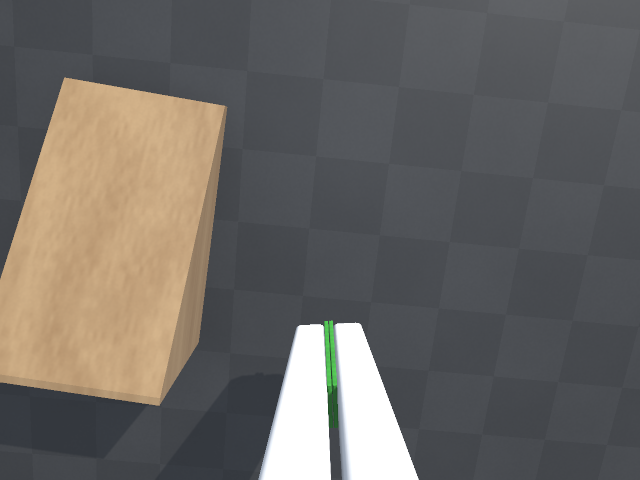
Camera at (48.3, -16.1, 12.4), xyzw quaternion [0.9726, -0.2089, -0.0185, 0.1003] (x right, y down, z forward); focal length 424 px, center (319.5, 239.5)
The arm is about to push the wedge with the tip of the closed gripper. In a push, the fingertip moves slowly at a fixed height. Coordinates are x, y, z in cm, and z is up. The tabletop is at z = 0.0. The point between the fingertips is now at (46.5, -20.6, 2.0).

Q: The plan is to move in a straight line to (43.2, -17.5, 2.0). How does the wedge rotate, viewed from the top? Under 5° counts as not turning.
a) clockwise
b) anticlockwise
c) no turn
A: c

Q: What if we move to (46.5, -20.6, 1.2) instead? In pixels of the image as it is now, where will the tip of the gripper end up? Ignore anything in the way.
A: (325, 328)

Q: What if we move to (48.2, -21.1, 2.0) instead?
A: (392, 331)
